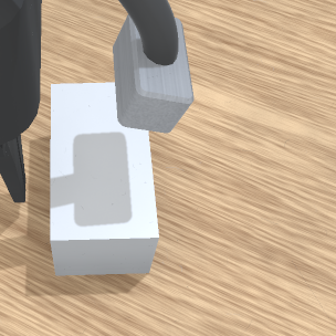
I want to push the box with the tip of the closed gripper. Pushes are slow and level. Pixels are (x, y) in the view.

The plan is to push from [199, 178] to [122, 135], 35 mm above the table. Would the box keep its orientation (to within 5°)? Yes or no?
No
